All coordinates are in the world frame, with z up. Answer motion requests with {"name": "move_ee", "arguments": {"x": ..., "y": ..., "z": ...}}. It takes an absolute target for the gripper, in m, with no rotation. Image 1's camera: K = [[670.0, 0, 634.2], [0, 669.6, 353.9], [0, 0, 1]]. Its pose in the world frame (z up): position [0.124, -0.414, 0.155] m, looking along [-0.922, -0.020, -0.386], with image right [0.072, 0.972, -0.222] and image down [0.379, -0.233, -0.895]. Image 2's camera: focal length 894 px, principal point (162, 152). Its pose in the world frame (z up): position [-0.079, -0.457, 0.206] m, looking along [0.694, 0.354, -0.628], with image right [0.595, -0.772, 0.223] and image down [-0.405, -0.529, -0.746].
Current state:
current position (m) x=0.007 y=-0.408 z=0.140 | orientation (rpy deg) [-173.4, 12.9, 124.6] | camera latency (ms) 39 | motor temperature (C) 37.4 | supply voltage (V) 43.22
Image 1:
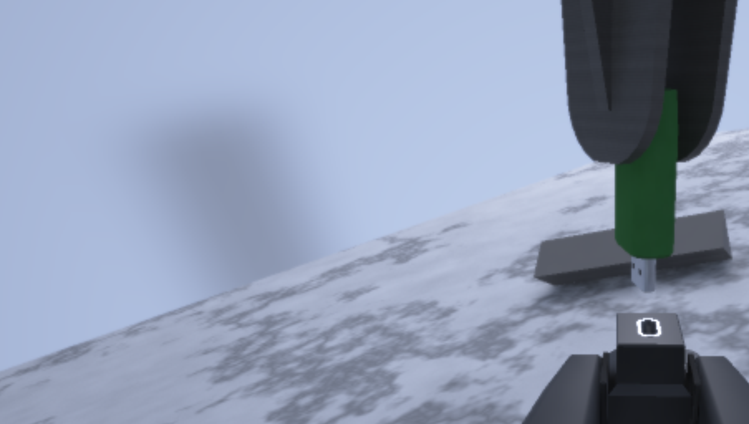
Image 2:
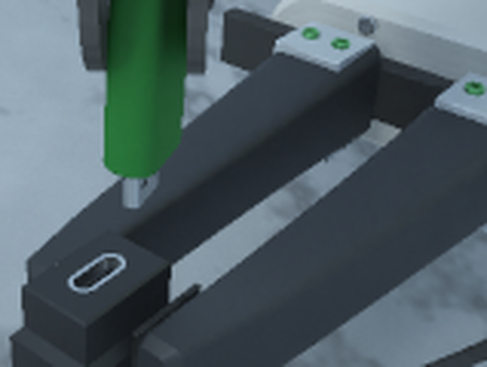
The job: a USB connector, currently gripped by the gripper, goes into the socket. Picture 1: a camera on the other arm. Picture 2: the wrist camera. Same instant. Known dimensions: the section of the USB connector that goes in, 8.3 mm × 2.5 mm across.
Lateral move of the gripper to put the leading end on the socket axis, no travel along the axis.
{"name": "move_ee", "arguments": {"x": 0.000, "y": -0.406, "z": 0.139}}
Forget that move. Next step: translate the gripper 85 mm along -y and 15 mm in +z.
{"name": "move_ee", "arguments": {"x": 0.007, "y": -0.493, "z": 0.155}}
